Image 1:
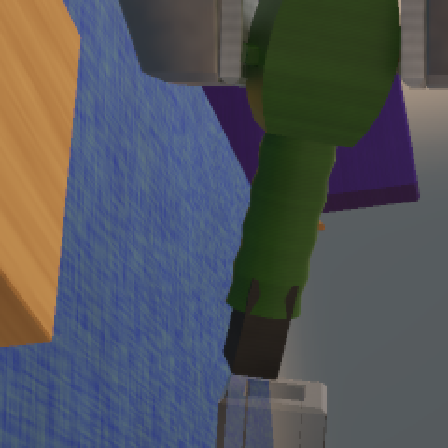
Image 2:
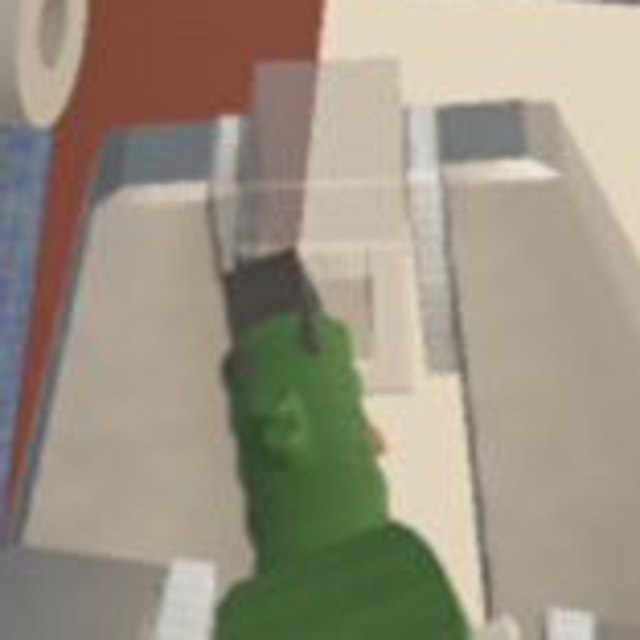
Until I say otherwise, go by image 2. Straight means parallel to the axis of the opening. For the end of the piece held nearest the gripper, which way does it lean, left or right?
right

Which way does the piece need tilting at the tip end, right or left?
Right

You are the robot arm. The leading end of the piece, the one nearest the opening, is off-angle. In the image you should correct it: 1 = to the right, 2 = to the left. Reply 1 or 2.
1

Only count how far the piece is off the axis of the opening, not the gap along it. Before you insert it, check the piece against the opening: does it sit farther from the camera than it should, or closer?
Closer

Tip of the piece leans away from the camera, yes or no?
No

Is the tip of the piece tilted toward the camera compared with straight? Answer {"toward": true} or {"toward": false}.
{"toward": true}

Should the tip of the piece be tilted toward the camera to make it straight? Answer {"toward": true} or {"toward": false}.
{"toward": false}

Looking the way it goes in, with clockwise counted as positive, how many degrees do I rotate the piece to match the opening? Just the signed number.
+18

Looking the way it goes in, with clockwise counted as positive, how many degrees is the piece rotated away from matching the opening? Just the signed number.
-18

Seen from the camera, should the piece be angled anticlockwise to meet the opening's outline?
No

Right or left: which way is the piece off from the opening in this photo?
It's off to the left.

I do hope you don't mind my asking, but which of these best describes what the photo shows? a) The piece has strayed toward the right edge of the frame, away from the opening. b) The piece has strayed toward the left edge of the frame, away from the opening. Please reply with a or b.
b

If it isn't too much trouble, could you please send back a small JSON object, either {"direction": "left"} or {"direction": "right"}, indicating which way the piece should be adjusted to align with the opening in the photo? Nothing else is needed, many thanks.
{"direction": "right"}
